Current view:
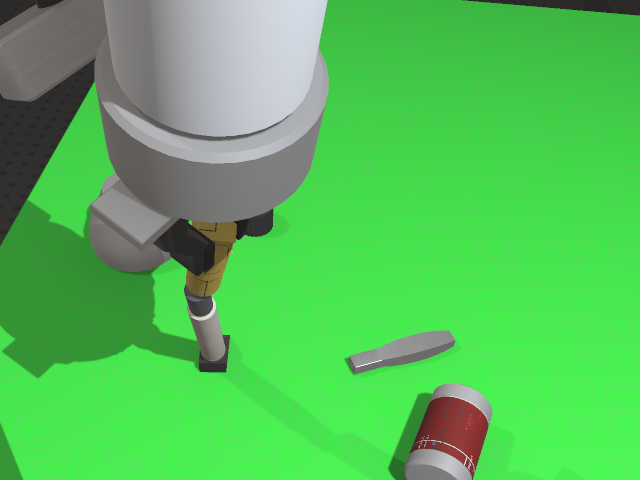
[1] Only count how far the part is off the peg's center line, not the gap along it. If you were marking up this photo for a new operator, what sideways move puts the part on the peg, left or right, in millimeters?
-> Left, 4 mm
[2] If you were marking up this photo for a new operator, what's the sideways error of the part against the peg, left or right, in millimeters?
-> Right, 4 mm
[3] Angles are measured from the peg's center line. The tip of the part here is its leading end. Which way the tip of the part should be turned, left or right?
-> It should be turned to the right.
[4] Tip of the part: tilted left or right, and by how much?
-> Left by 9°
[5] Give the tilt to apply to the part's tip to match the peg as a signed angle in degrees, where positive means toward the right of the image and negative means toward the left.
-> +9°
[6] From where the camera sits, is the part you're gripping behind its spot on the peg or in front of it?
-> Behind
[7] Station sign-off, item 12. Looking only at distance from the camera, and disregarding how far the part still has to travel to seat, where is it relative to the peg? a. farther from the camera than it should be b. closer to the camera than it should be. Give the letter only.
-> a
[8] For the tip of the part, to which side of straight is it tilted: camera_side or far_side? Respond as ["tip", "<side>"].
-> ["tip", "far_side"]
